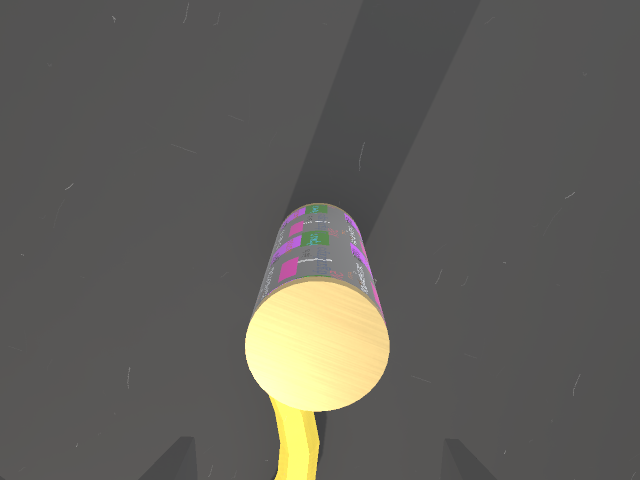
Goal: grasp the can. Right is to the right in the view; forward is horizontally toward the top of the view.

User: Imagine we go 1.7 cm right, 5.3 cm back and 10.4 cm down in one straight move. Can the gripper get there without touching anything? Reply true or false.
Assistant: true
